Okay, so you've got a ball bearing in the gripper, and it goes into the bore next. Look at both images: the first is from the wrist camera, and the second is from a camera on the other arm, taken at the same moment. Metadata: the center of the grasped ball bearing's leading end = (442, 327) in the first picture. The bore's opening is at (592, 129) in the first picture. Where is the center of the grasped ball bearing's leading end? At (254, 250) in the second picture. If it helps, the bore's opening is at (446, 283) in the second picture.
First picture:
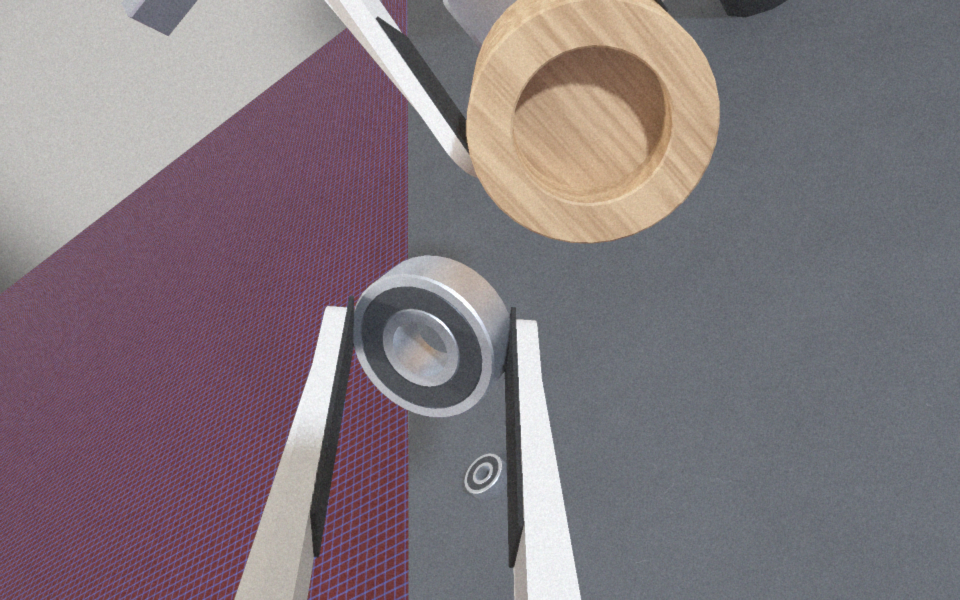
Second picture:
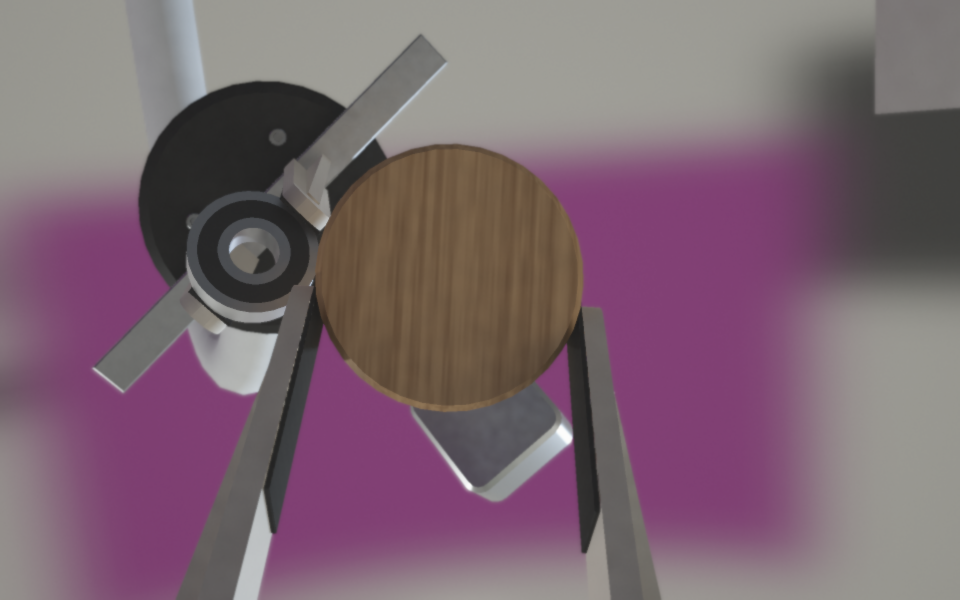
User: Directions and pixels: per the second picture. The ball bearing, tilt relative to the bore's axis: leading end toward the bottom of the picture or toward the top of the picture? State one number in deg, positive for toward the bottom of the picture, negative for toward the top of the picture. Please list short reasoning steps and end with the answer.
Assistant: Leading end at (254, 250)
10 mm back along its center line: (250, 268)
If it were straight, that would be at (265, 254)
The difference has a component of 13.8 px toward the bottom of the picture
At about 5.24 px/mm, that's 13.8 / 5.24 = 2.6 mm
Its tail end leans asin(2.6 / 10) = 15° that way, so its leading end points toward the top of the picture
Final answer: -15
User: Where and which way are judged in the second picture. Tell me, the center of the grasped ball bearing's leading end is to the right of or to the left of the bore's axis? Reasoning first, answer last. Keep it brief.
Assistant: Leading end at (254, 250), bore at (446, 283)
Gap along the axis ≈ 12.6 mm
Pushed straight in, it lands at (238, 244)
Its miss has a component of 208.0 px to the left
Scale that way ≈ 6.09 px/mm
Offset = 208.0 / 6.09 = 34.2 mm
Final answer: left
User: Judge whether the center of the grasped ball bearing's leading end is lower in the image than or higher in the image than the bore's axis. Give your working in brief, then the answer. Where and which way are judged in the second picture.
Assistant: Leading end at (254, 250), bore at (446, 283)
Gap along the axis ≈ 12.6 mm
Pushed straight in, it lands at (238, 244)
Its miss has a component of 37.6 px toward the top of the picture
Scale that way ≈ 6.04 px/mm
Offset = 37.6 / 6.04 = 6.2 mm
Final answer: higher
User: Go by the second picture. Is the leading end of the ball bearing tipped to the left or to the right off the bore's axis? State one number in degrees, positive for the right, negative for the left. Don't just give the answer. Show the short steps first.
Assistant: Leading end at (254, 250)
10 mm back along its center line: (250, 268)
If it were straight, that would be at (265, 254)
The difference has a component of 13.9 px to the left
At about 5.32 px/mm, that's 13.9 / 5.32 = 2.6 mm
Its tail end leans asin(2.6 / 10) = 15° that way, so its leading end points to the right
Final answer: 15
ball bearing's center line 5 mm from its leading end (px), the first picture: (427, 341)
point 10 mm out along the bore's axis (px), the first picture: (598, 149)
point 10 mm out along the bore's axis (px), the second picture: (445, 285)
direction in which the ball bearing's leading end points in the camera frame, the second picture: [0.32, -0.28, -0.91]
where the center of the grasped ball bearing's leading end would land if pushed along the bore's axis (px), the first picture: (448, 289)
